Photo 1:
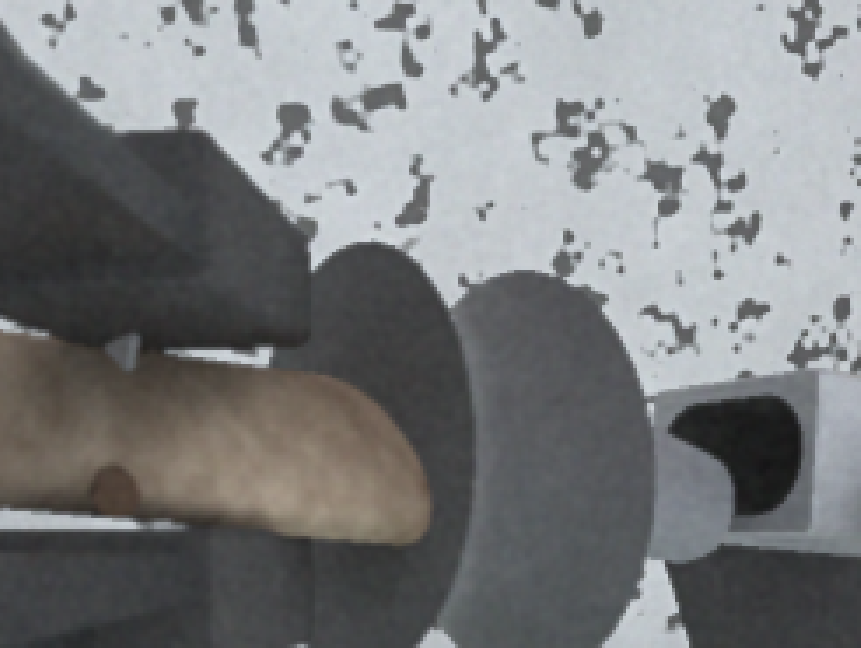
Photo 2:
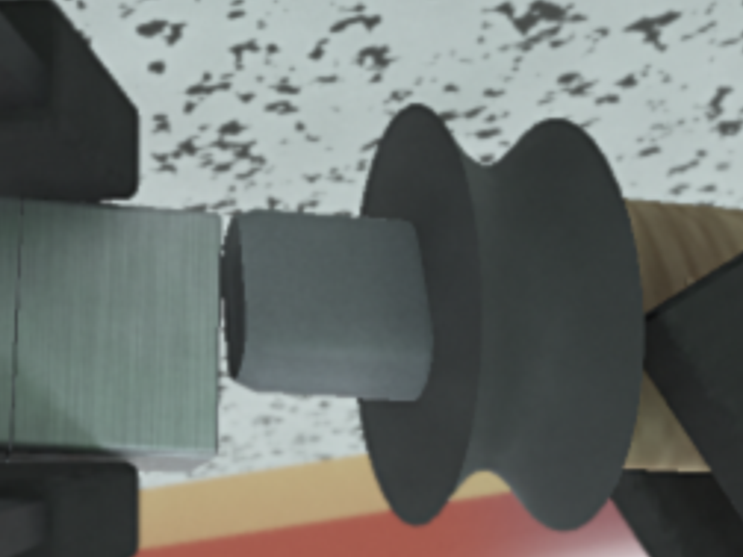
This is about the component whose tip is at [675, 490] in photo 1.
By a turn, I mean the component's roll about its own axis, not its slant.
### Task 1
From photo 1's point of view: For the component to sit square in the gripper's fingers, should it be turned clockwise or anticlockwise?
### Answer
Anticlockwise
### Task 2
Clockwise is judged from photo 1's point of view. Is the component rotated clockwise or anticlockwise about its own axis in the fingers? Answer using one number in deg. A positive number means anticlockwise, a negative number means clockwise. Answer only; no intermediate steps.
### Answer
-20
